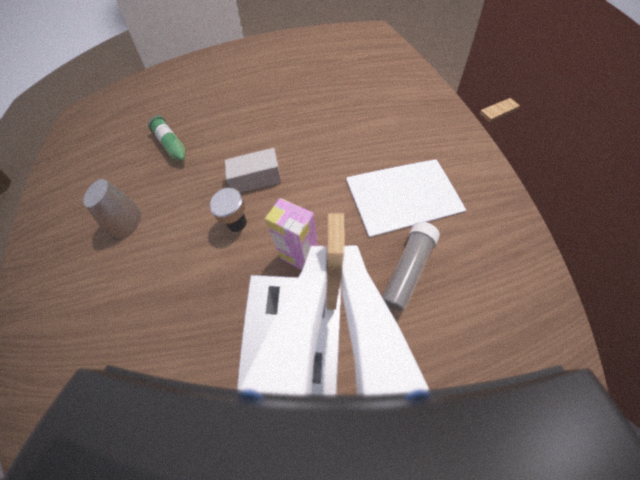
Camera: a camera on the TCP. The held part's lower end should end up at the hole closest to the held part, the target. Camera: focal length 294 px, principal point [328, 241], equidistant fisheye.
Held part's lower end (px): [331, 296]
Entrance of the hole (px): [318, 302]
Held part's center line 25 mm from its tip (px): [332, 283]
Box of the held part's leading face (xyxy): [326, 283, 336, 309]
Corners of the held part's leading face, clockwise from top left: [326, 283], [336, 283], [336, 309], [326, 309]
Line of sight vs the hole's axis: 15°
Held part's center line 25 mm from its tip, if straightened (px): [331, 284]
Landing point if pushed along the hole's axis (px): [331, 297]

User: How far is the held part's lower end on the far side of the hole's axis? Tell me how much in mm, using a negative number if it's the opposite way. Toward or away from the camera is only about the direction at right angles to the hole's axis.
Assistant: 2.5

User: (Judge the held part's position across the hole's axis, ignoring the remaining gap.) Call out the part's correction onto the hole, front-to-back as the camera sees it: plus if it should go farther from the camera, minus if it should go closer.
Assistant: -2.5 mm

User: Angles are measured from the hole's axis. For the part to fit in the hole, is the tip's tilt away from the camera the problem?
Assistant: No

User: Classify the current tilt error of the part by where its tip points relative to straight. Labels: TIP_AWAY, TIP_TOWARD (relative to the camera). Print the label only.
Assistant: TIP_TOWARD

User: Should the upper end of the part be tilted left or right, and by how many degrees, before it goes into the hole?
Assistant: Left, 2 degrees

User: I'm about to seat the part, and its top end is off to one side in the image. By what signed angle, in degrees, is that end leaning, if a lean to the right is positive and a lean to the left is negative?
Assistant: 2°
